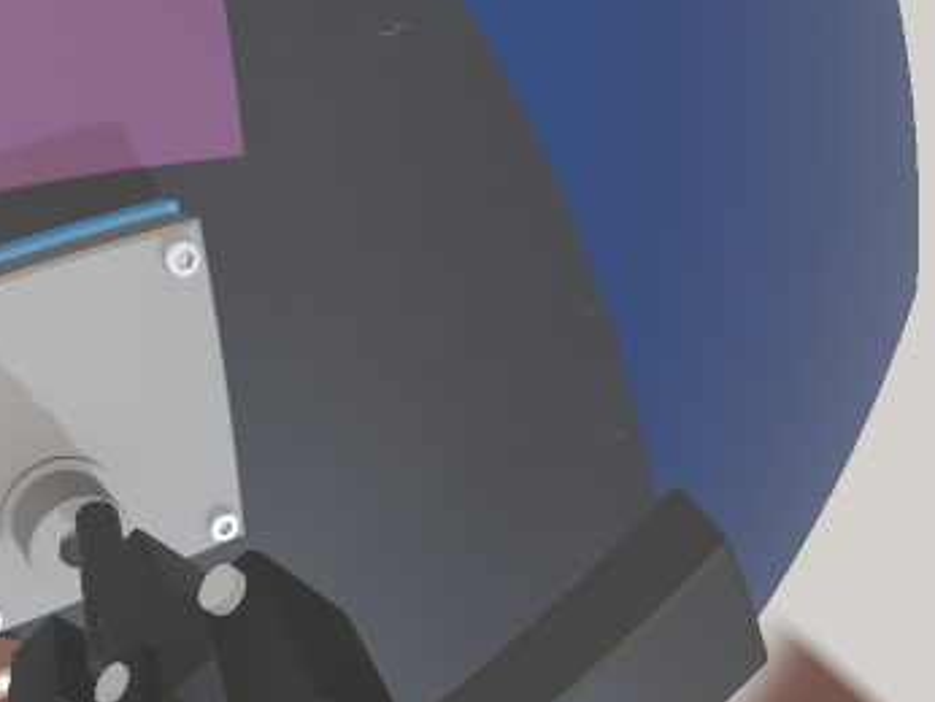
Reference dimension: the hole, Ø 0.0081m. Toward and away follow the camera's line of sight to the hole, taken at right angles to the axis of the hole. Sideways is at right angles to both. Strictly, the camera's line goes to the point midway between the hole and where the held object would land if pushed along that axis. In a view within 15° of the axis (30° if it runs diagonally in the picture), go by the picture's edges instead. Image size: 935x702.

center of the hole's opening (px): [82, 546]
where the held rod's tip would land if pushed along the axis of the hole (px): [94, 515]
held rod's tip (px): [97, 519]
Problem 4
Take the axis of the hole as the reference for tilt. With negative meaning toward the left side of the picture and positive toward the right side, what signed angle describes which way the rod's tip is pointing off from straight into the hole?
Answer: +16°
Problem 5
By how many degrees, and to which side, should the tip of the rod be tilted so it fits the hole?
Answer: 16° to the left
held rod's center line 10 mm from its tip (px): [102, 556]
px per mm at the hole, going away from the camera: 4.9
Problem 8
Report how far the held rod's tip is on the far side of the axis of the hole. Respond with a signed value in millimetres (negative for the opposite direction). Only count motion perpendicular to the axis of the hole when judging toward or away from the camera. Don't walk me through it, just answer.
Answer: -4
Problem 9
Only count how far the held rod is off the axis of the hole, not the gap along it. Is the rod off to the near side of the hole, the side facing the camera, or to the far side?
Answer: near
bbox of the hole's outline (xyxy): [58, 525, 104, 567]
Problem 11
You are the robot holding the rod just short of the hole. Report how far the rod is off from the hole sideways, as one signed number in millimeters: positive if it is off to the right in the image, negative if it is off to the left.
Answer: +5 mm
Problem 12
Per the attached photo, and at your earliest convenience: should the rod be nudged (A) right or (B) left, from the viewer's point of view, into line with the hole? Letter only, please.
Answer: B
